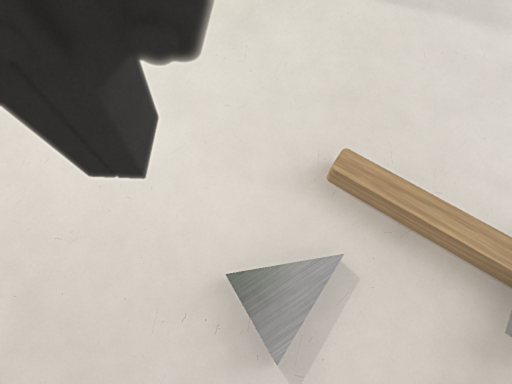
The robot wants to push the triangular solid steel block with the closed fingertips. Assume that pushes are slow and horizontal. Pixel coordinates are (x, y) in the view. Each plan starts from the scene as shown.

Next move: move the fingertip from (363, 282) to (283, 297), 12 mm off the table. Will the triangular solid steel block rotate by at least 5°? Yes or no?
Yes

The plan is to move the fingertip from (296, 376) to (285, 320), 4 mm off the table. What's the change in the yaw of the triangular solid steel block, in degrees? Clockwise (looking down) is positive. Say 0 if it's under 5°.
21

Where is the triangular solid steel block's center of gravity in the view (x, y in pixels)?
(282, 295)

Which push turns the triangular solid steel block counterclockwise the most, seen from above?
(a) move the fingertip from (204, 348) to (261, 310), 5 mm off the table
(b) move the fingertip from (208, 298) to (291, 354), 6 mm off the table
(b)
